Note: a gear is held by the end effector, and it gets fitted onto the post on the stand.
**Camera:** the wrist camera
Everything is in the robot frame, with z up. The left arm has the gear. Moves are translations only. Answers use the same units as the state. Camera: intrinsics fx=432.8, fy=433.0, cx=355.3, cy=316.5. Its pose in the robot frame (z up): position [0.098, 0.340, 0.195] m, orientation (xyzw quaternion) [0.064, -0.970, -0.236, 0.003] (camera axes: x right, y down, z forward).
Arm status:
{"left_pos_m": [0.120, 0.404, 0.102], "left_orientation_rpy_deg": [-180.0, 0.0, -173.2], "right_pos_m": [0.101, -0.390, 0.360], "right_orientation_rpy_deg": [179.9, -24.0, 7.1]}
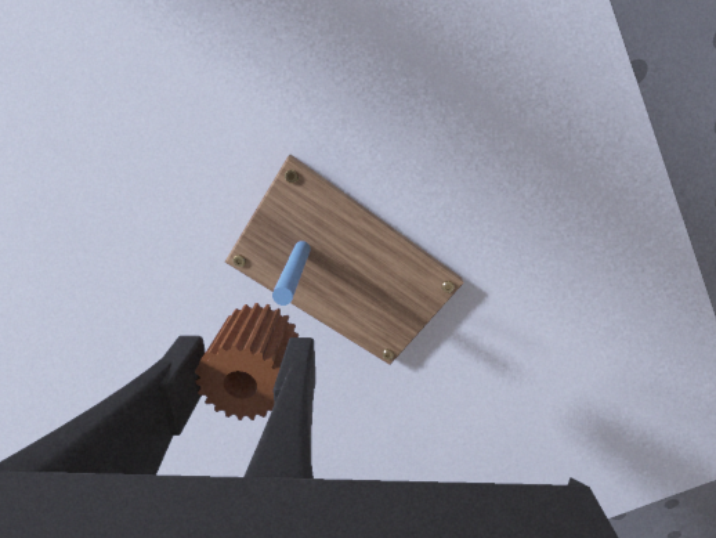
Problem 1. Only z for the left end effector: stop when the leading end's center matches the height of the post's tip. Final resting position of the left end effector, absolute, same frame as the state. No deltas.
[0.120, 0.404, 0.075]
